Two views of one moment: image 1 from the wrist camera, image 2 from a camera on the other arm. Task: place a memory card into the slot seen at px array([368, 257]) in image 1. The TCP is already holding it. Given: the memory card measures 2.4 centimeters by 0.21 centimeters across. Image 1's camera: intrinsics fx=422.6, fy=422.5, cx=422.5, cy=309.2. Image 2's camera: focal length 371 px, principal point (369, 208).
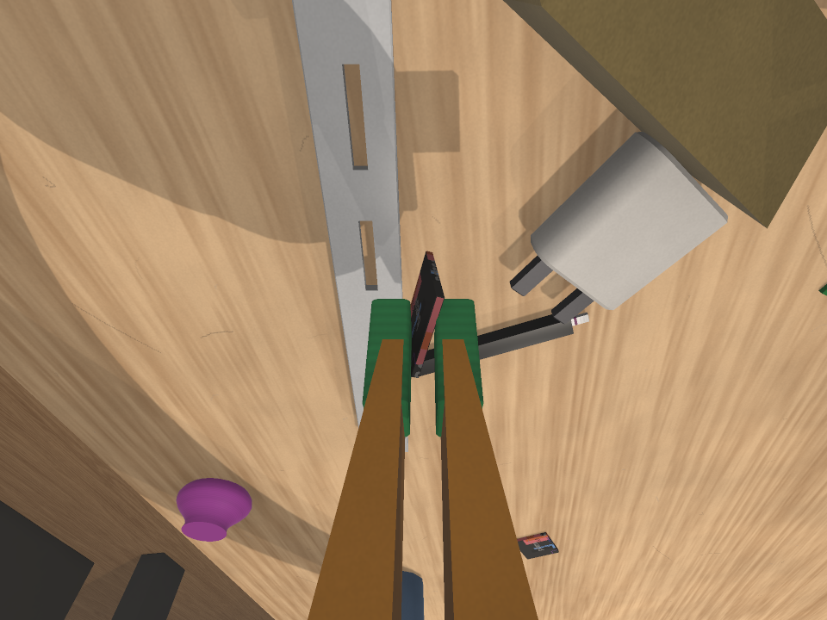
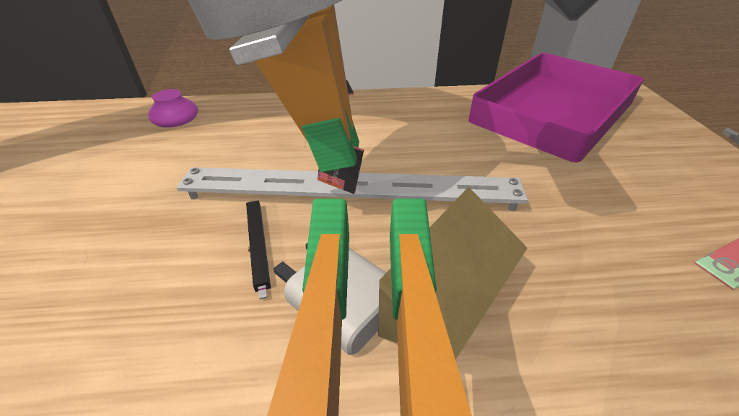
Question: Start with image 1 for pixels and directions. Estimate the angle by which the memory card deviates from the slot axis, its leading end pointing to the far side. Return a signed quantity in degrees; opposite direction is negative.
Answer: +11
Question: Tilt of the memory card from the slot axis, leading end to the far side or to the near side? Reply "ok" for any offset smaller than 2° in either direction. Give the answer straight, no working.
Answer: far side
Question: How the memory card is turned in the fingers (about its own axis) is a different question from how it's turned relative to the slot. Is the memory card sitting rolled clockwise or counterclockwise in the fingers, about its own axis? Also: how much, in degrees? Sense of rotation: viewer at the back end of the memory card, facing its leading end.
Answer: clockwise, 15°
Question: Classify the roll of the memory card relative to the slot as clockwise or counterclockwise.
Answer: clockwise
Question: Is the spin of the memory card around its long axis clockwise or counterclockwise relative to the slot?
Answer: clockwise
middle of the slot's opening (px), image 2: (347, 182)
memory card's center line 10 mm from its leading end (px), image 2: (338, 173)
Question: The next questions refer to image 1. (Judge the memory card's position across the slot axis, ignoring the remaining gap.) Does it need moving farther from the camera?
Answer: No.
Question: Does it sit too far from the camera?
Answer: Yes.
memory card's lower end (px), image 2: (336, 186)
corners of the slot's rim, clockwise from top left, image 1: (358, 221), (372, 220), (378, 290), (365, 290)
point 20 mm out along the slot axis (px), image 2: (346, 157)
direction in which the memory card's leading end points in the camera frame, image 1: [-0.07, -0.46, 0.89]
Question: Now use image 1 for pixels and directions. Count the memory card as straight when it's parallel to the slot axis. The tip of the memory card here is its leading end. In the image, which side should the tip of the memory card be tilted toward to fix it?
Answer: Right
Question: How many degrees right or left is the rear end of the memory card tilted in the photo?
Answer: 2° right.
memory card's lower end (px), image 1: (419, 286)
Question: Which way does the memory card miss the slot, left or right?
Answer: right
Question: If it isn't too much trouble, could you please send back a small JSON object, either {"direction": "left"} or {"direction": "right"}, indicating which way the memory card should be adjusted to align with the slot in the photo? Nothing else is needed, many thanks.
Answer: {"direction": "left"}
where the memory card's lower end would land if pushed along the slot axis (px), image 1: (418, 269)
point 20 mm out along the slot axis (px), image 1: (363, 293)
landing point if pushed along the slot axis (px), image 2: (337, 198)
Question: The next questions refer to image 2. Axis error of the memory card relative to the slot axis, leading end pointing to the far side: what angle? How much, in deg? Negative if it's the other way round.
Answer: +4
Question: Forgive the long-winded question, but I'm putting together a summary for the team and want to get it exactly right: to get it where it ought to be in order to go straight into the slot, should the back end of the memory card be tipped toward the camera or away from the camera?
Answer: Away
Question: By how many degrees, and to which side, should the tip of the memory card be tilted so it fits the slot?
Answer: 10° to the right
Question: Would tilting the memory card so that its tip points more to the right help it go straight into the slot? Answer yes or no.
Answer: yes
